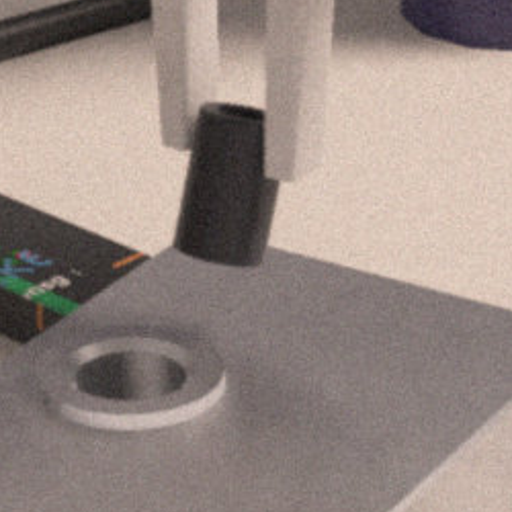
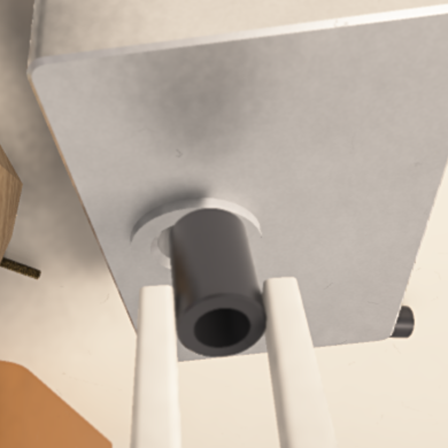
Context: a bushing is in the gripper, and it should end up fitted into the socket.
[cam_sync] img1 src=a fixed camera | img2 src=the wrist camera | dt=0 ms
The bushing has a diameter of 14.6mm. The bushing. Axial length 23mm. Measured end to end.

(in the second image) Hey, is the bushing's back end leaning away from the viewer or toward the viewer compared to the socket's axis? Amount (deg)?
17° toward
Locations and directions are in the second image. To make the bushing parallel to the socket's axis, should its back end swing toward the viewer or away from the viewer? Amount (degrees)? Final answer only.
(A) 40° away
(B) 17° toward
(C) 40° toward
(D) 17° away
D
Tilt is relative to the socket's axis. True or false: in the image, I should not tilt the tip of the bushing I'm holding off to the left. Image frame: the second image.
True
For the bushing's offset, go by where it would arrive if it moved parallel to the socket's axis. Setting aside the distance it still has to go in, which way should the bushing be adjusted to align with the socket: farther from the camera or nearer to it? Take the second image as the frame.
Farther
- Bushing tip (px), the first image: (218, 253)
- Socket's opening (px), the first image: (130, 368)
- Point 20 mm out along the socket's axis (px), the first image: (127, 250)
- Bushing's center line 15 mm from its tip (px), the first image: (236, 160)
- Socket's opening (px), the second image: (196, 247)
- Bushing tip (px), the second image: (207, 240)
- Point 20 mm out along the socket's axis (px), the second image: (202, 329)
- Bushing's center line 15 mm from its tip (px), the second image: (216, 295)
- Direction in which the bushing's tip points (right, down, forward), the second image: [-0.09, -0.65, 0.75]
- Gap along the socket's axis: 12 mm
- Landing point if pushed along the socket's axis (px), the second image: (203, 189)
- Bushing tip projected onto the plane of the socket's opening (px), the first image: (219, 321)
